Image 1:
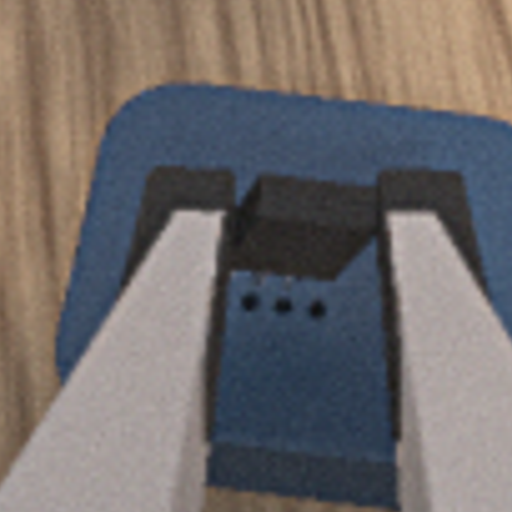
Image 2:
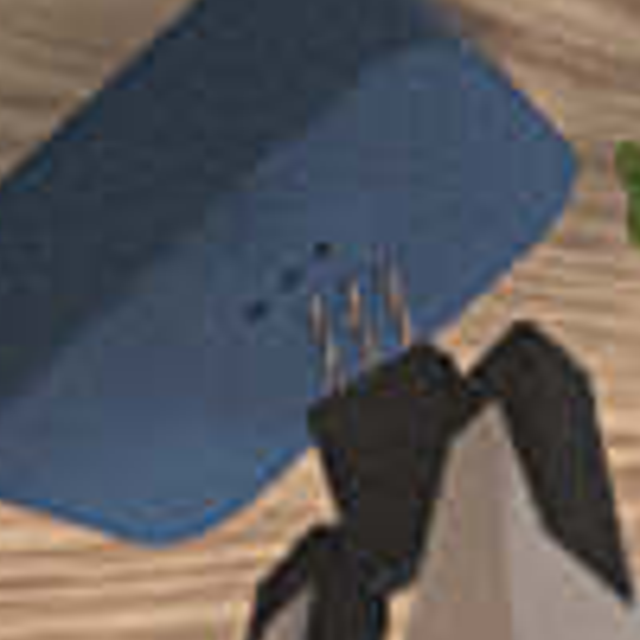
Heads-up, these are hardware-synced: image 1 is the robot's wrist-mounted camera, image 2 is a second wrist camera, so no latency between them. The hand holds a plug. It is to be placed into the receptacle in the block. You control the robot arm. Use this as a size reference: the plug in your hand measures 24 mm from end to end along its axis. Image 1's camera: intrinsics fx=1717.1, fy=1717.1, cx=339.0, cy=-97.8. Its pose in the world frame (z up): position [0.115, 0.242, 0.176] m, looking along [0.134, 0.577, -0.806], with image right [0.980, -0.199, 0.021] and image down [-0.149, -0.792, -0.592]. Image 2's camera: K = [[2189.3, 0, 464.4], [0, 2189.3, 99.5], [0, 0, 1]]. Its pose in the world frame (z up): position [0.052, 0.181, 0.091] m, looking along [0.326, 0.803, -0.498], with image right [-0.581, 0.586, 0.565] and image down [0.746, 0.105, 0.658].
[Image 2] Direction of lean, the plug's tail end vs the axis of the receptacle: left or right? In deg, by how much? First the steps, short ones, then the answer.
Leading end at [344, 282]
20 mm back along its center line: [421, 508]
If it were straight, that would be at [489, 470]
The difference has a component of 77.4 px left
At about 13.53 px/mm, that's 77.4 / 13.53 = 5.7 mm
Its tail end leans asin(5.7 / 20) = 17° that way, so its leading end points right
Answer: Left, 17°
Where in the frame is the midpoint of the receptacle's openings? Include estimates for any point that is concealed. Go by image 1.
[283, 305]
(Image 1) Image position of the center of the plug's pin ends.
[255, 281]
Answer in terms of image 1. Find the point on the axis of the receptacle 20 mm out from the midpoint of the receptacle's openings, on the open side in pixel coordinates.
[282, 221]
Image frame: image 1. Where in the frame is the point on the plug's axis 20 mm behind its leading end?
[308, 217]
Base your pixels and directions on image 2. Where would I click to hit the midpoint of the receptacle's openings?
[291, 280]
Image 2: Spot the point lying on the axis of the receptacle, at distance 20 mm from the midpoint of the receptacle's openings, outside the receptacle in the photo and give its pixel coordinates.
[432, 467]
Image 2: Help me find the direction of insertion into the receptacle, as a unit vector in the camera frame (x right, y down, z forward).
[-0.56, -0.66, 0.50]
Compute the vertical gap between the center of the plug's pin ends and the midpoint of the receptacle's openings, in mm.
2.8 mm
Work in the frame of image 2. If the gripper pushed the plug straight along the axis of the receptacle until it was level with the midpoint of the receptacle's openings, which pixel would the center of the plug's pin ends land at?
[325, 257]
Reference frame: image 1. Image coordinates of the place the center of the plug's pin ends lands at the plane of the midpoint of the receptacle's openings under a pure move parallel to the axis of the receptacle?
[256, 292]
